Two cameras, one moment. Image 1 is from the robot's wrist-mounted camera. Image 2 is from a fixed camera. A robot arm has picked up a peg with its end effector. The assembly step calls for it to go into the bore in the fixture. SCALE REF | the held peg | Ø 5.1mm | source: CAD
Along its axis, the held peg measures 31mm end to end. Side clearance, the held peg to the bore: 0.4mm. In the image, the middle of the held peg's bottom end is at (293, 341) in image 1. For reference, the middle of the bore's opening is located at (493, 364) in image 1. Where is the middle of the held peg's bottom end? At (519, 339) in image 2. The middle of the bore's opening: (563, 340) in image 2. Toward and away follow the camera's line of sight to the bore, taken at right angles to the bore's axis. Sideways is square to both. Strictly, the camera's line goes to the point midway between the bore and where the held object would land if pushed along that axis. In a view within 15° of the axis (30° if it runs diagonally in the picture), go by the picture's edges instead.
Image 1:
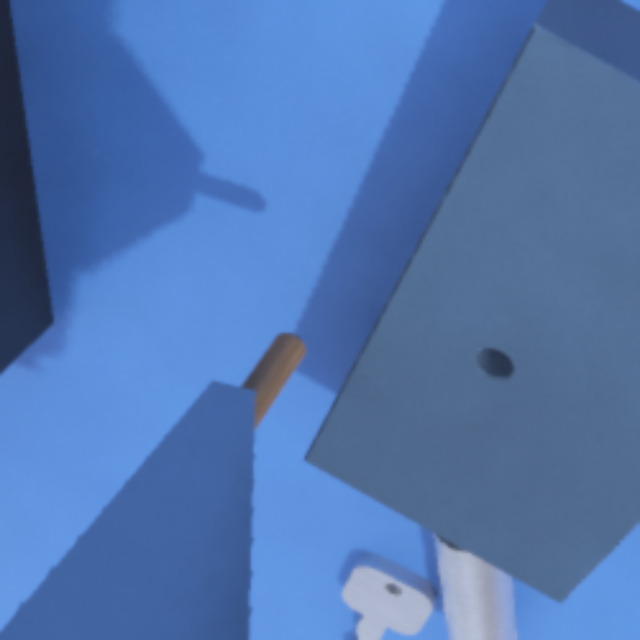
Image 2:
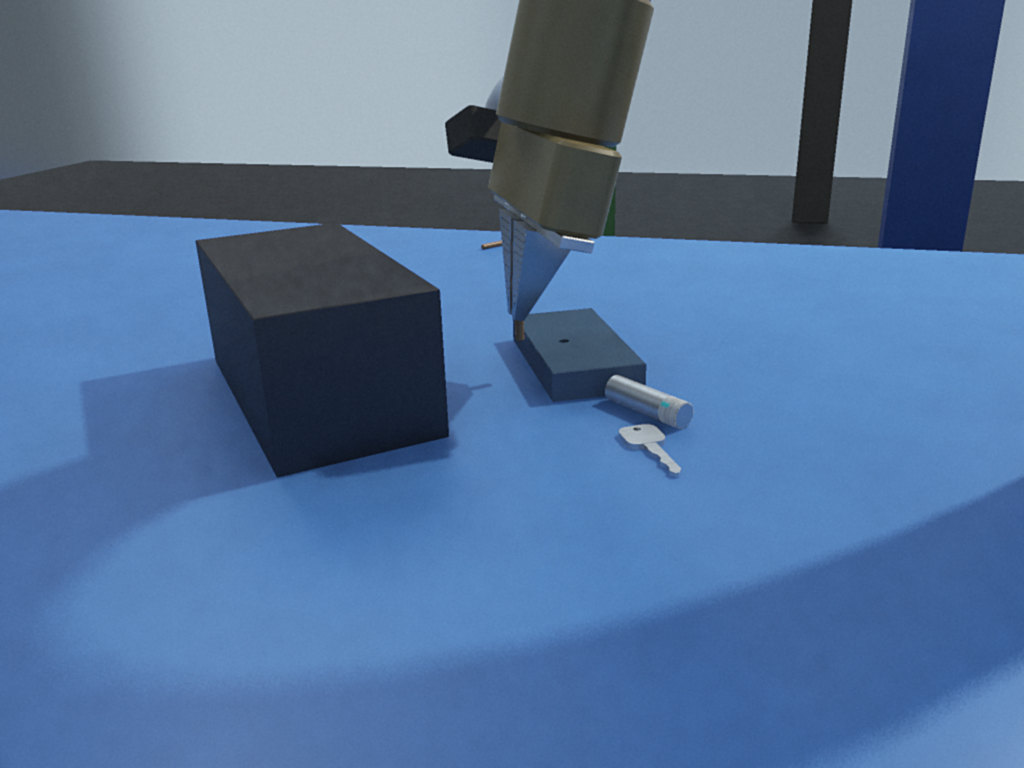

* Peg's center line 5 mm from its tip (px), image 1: (275, 367)
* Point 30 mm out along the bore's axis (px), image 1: (416, 551)
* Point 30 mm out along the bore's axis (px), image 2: (563, 291)
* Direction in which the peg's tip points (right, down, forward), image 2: [0.02, 0.91, 0.41]
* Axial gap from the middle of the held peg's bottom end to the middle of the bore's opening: 0.67 cm
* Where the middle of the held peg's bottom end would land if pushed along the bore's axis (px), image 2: (520, 350)
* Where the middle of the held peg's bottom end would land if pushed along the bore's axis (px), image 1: (314, 310)

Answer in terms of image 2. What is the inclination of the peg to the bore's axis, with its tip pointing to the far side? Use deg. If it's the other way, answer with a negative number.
1.7

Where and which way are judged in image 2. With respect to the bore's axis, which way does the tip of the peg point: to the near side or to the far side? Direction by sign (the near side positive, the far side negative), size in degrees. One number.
-1.7

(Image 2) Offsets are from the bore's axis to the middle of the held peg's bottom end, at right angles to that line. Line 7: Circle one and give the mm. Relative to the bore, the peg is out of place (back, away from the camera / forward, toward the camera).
Forward, toward the camera, 15.5 mm
